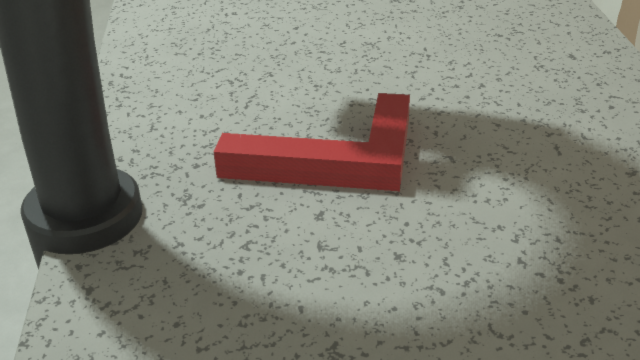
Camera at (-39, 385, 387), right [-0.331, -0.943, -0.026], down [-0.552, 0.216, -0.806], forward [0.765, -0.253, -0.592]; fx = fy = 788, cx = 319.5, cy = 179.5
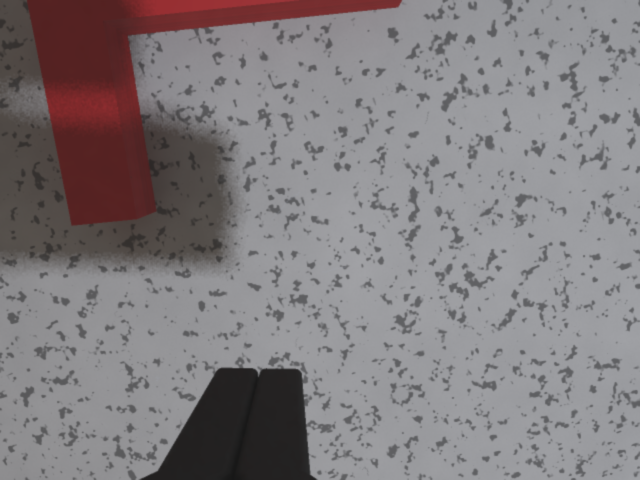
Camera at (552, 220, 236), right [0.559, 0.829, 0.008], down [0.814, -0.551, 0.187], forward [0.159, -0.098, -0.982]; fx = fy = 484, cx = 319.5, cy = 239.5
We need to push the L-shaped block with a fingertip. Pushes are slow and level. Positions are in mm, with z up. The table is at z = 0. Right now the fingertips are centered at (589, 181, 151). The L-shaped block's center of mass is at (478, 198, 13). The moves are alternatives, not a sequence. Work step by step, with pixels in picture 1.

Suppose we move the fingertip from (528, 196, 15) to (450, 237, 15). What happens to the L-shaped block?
Center of mass: (338, 150)
Path: (320, 118) to (303, 176)
Looking along the push, its line passes 22 mm right of the center of mass.
Pushing on the right turns it counterclockwise.
Answer: It slides, and turns counterclockwise by about 20° (seen from above).

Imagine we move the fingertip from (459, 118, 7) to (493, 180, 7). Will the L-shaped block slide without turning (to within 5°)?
Center of mass: (338, 150)
Path: (433, 148) to (351, 142)
Looking along the push, its line passes 21 mm right of the center of mass.
Pushing on the right turns it counterclockwise.
Answer: No
